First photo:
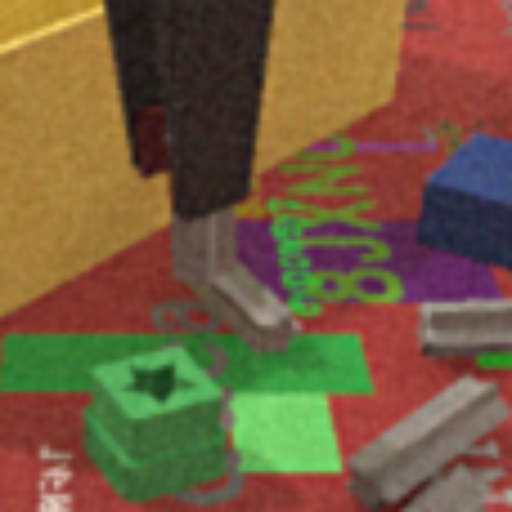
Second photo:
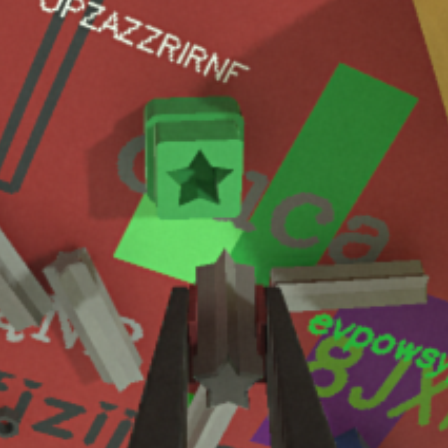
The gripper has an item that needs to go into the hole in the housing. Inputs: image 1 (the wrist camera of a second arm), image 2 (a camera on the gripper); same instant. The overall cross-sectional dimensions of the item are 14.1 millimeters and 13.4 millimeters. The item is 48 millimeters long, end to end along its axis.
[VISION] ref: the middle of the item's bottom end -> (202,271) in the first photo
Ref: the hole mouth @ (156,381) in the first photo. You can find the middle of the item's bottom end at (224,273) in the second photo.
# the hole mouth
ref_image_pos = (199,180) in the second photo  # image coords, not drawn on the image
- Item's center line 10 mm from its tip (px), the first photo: (201,235)
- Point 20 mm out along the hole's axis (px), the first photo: (159,306)
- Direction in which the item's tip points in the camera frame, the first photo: [0.07, 0.68, 0.73]
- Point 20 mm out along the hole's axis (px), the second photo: (208,222)
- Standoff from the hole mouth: 23.6 mm
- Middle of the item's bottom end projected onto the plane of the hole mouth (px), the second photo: (213,221)
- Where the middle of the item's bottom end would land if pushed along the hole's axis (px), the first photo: (197,360)

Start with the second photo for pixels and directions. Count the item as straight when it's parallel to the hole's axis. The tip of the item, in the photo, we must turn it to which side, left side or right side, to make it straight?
left

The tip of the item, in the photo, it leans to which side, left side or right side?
right

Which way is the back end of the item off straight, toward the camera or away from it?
Toward the camera, by 9°.

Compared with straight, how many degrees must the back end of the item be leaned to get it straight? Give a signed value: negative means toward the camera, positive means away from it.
+9°

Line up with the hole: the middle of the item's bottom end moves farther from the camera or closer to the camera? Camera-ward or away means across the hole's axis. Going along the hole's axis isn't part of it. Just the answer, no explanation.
Closer
